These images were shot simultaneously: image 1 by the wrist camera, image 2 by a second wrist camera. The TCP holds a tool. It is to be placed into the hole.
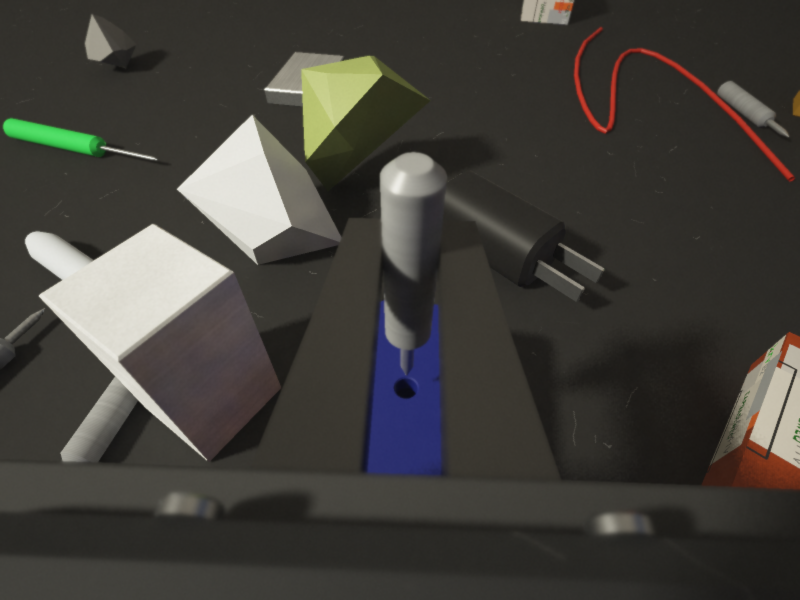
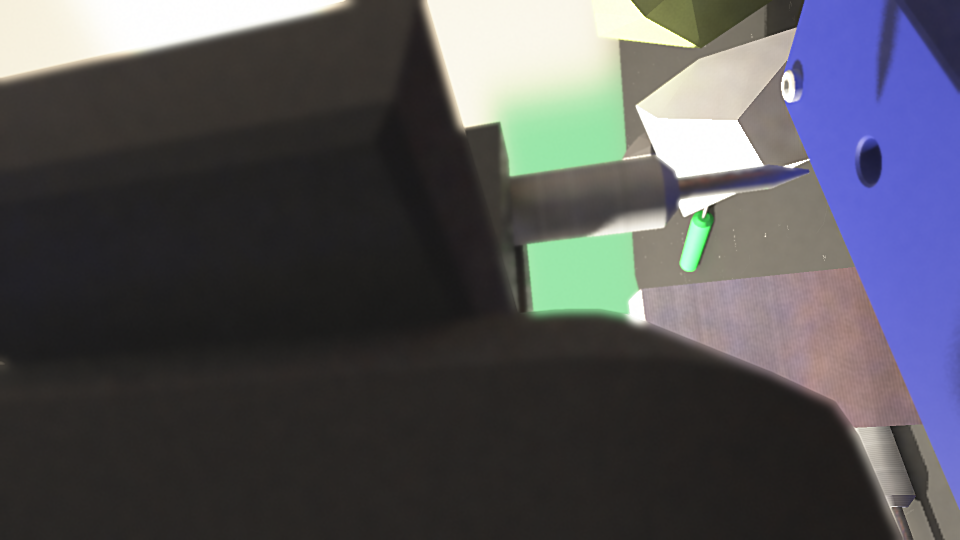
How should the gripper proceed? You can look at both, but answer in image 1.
It's lined up and straight, so guide it straight in.
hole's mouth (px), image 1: [406, 387]
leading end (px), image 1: [406, 374]
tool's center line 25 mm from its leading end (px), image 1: [409, 306]
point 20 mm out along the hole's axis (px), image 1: [407, 340]
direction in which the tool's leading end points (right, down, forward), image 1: [-0.01, 0.64, 0.77]
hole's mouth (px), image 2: [867, 161]
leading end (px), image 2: [808, 171]
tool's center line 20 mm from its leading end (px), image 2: [637, 194]
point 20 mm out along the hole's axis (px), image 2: [691, 185]
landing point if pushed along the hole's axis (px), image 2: [868, 163]
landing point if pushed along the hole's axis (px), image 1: [406, 388]
